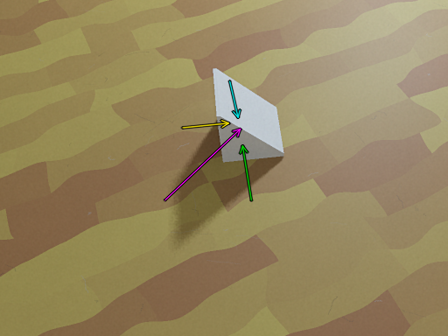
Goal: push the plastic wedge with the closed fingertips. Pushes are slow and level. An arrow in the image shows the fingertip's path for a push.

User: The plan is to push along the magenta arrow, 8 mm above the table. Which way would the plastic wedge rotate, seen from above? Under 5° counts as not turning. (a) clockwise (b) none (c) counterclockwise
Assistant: c
